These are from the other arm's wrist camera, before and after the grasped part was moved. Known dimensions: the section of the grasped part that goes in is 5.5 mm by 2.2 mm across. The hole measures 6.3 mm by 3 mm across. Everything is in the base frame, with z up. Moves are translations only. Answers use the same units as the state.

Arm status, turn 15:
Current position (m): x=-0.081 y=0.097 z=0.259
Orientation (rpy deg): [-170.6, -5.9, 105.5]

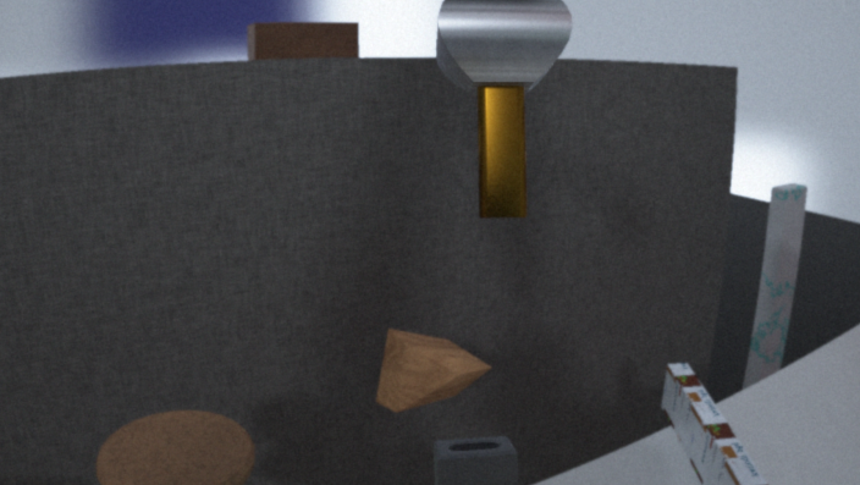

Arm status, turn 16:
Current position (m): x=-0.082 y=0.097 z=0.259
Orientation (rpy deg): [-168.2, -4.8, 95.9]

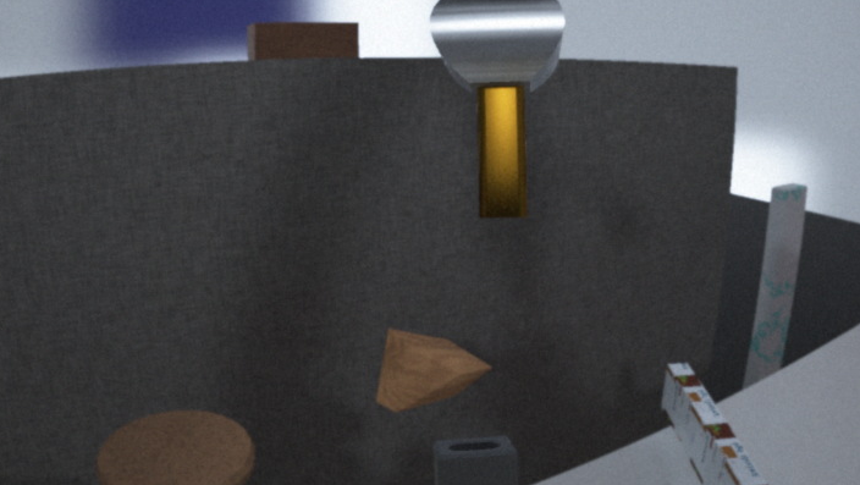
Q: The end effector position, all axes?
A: x=-0.082 y=0.097 z=0.259
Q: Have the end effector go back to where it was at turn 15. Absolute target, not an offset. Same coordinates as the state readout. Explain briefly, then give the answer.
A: Now at x=-0.082 y=0.097 z=0.259
Move by x=0.001 y=0.000 z=0.000
x: -0.082 + 0.001 = -0.081
y: 0.097 + 0.000 = 0.097
z: 0.259 + 0.000 = 0.259
Answer: x=-0.081 y=0.097 z=0.259
